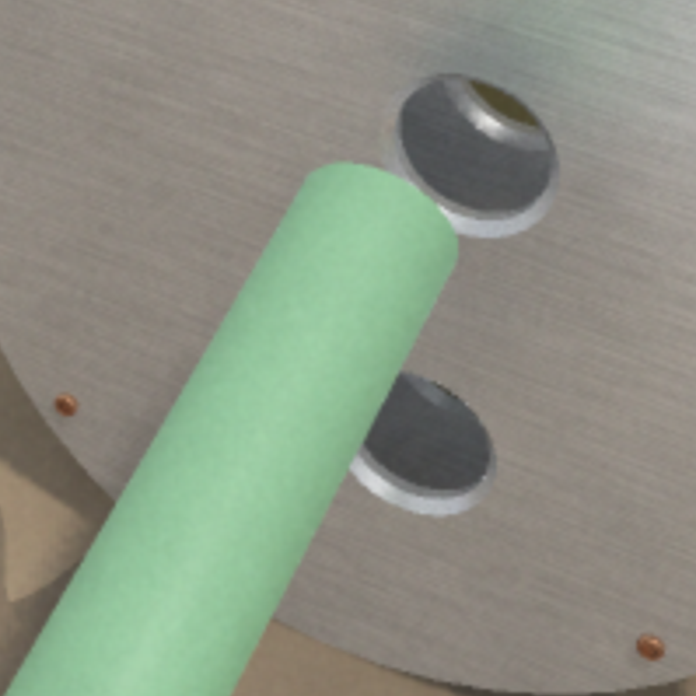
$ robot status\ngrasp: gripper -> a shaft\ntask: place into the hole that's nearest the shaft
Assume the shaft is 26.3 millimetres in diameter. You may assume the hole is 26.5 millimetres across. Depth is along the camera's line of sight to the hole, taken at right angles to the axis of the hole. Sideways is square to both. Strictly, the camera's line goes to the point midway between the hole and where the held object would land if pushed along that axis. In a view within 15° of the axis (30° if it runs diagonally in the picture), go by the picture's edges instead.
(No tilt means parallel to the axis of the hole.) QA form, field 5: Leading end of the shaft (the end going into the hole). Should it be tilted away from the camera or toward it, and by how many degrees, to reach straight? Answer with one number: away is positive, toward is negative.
16°
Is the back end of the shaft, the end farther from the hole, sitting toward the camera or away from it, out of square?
Away from it
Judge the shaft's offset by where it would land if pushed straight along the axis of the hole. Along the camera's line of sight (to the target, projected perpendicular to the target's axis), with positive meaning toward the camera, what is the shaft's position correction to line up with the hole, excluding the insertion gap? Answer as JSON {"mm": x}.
{"mm": 2.4}
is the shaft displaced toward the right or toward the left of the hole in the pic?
toward the left
